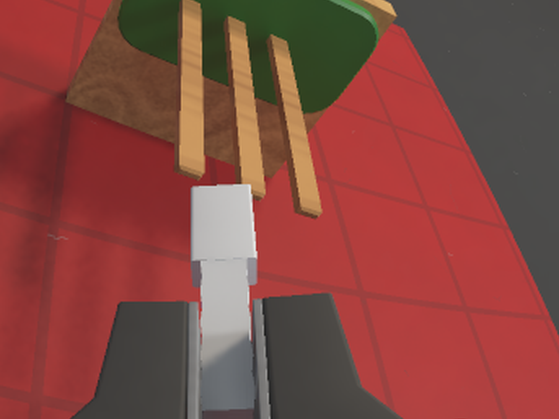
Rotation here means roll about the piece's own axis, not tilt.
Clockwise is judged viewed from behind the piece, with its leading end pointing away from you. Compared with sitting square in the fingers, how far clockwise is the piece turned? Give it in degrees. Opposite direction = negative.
0.0
